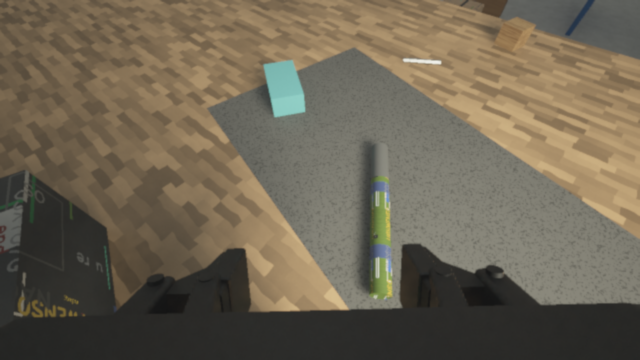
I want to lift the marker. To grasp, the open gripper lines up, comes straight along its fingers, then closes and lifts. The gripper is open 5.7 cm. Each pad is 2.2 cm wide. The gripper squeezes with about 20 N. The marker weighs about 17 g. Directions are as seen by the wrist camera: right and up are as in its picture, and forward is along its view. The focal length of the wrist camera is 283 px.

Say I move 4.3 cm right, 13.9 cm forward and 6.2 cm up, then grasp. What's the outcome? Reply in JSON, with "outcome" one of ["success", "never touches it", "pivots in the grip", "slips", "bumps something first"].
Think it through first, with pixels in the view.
Open fingertips: (339, 150) and (404, 148)
Their height above the table: 3.3 cm
Way in: clear.
Between the pads: nothing. They close 1.2 cm to the side of it.
Answer: {"outcome": "never touches it"}
